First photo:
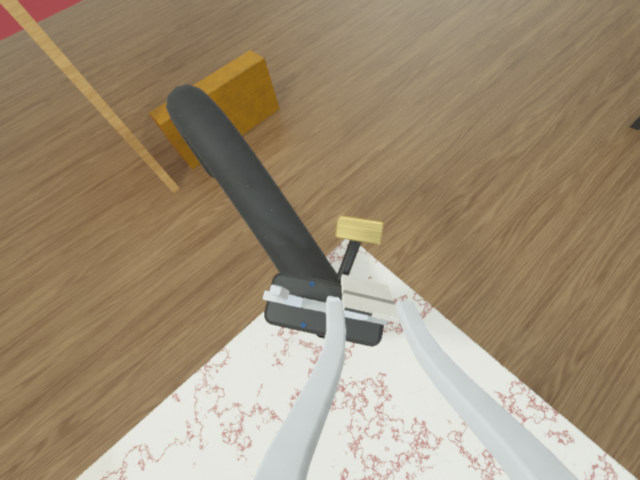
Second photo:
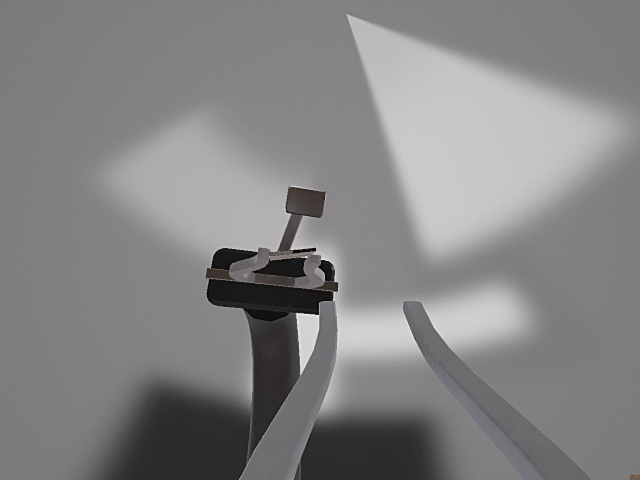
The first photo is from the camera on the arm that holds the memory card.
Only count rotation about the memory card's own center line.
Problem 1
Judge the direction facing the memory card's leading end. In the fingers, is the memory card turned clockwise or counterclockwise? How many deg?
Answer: Counterclockwise, 13 degrees
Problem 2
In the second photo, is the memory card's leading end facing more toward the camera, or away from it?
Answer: Toward
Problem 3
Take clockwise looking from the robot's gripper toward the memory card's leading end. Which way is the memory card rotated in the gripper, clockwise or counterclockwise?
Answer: Clockwise
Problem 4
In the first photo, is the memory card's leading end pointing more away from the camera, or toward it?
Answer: Away
